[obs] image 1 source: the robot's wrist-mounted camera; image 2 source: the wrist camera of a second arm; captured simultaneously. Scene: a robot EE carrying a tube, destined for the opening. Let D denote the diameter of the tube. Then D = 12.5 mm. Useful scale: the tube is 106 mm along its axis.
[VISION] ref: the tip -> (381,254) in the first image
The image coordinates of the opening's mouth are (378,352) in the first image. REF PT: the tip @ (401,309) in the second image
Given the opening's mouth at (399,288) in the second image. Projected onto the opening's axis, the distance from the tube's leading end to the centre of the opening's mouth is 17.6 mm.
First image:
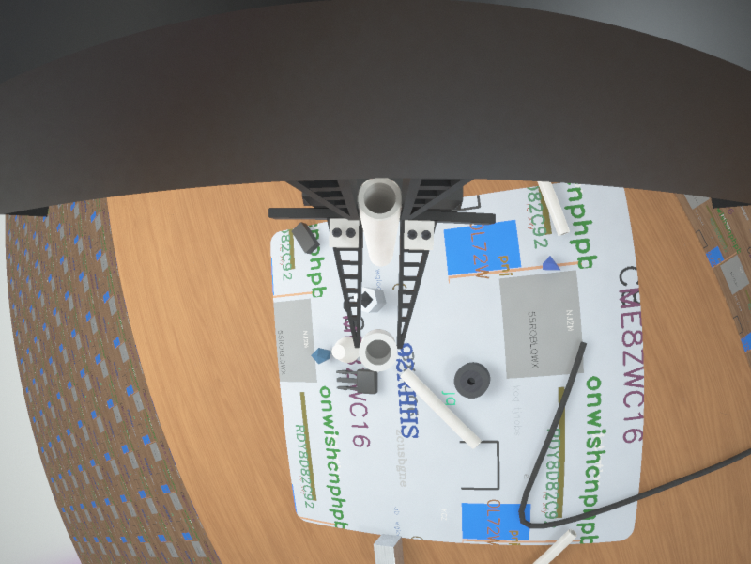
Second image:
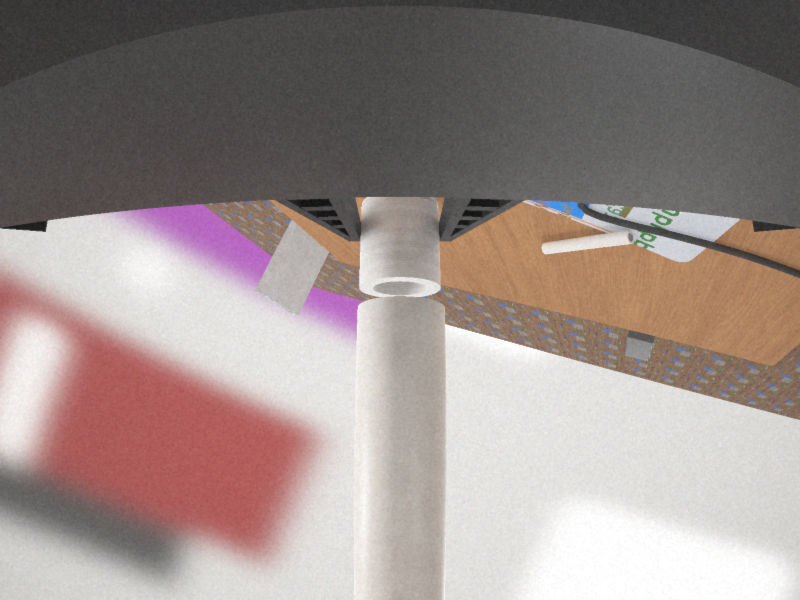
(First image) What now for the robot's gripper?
Tilt the tube's back end 3° toward the bottom of the picture, pivoting on its tip. Shift the tube 2 mm to the left and 54 mm toward the bottom of the picture. Then push it straight in.
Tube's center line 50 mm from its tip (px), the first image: (380,237)
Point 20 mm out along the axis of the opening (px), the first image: (378,358)
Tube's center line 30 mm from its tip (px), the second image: (400,522)
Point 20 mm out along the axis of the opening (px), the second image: (399,361)
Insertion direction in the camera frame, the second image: [0.00, -0.97, 0.23]
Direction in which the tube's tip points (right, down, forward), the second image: [0.01, -0.96, 0.29]
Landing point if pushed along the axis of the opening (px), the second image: (401,198)
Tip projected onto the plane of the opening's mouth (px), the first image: (381,257)
